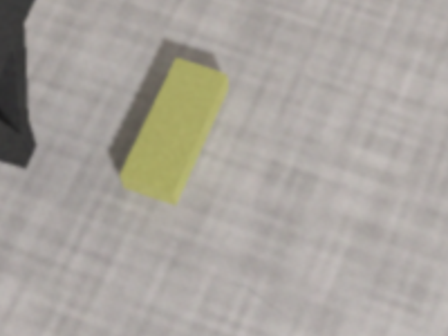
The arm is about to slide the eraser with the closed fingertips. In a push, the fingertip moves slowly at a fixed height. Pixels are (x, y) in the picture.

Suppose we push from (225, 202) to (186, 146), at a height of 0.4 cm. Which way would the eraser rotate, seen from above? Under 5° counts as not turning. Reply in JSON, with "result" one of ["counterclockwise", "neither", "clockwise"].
{"result": "clockwise"}
